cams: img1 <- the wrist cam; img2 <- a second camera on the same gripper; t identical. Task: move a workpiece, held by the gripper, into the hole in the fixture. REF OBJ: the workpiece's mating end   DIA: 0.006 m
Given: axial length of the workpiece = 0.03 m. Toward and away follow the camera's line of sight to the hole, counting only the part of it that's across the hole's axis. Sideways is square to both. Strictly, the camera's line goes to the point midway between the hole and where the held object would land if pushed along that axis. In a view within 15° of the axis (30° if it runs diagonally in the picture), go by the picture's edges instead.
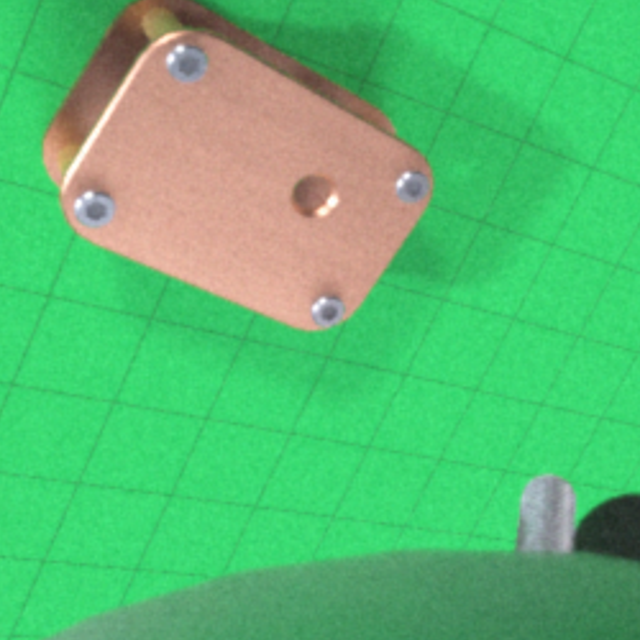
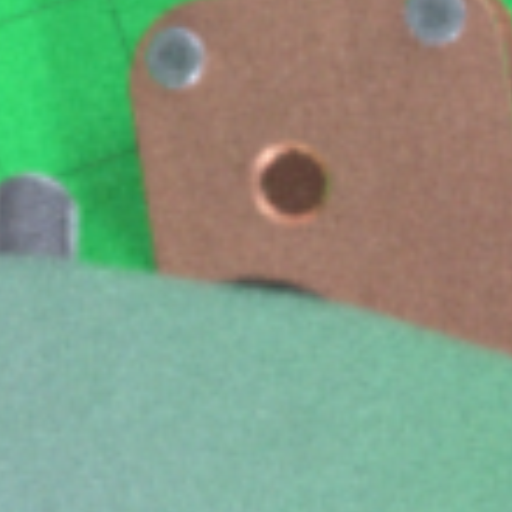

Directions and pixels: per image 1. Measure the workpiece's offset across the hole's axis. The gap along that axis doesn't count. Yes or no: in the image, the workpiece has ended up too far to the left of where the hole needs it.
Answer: No
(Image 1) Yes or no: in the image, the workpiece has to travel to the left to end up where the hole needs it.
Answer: Yes
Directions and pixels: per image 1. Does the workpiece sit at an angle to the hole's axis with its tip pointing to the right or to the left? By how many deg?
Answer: 20° right
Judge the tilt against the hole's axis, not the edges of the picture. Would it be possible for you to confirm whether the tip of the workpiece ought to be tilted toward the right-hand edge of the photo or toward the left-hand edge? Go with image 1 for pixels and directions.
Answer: It ought to be tilted toward the left-hand edge.
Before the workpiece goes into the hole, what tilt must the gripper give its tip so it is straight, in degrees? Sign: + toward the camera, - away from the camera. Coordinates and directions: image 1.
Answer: +25°
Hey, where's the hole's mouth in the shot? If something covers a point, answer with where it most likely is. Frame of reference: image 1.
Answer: [314, 195]
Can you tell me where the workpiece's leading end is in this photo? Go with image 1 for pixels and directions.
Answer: [549, 497]
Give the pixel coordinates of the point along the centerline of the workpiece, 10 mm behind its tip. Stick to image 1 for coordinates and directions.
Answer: [544, 546]
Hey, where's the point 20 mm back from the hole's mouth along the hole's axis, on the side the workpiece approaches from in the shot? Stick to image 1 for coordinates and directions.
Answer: [357, 252]
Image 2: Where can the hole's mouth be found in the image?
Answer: [291, 183]
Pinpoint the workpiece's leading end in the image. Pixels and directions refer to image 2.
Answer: [29, 213]
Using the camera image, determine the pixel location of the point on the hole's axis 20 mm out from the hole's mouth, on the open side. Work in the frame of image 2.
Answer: [246, 191]
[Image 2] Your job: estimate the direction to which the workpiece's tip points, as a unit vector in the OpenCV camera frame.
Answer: [0.03, -0.34, 0.94]
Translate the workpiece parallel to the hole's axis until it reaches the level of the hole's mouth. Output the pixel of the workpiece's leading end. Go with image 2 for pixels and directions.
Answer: [285, 173]
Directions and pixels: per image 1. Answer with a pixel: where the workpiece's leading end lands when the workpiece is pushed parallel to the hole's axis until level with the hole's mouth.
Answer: [320, 196]
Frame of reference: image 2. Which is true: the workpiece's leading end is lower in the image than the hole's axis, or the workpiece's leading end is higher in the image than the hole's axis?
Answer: Higher
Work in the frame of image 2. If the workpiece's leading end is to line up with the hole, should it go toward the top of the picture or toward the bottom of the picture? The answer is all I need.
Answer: Down
